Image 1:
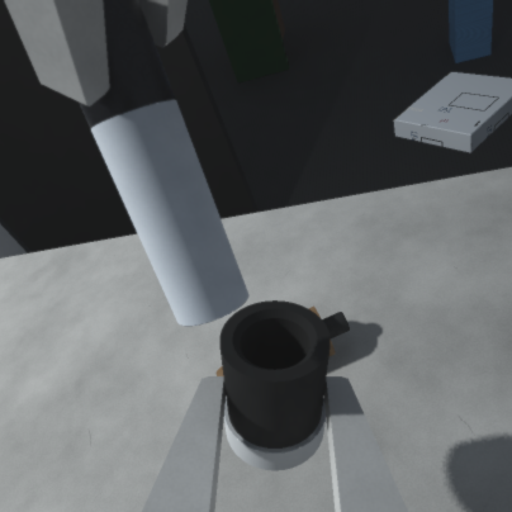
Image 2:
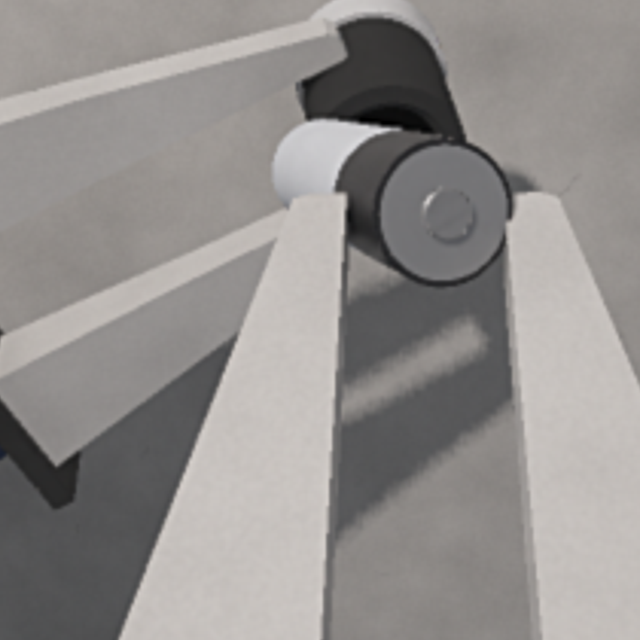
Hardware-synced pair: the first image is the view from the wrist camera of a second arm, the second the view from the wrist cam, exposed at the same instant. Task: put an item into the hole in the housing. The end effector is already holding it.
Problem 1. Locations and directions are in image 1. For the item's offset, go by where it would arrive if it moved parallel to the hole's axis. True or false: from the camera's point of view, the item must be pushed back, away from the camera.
True

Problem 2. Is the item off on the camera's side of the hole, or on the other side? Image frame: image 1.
the camera's side

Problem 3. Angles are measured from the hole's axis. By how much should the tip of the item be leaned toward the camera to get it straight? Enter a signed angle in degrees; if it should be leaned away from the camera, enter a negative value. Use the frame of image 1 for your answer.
-23°

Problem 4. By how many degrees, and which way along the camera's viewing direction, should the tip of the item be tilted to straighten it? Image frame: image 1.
23° away from the camera

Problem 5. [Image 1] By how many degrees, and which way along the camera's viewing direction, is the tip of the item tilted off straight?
23° toward the camera

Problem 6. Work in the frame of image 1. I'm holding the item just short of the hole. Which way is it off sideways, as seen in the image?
Left.

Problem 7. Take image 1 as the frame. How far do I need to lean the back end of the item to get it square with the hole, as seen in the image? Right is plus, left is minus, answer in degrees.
16°

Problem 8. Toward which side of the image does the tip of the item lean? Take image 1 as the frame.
Right

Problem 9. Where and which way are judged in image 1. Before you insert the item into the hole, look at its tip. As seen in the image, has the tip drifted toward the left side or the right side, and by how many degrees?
The right side, 16 degrees
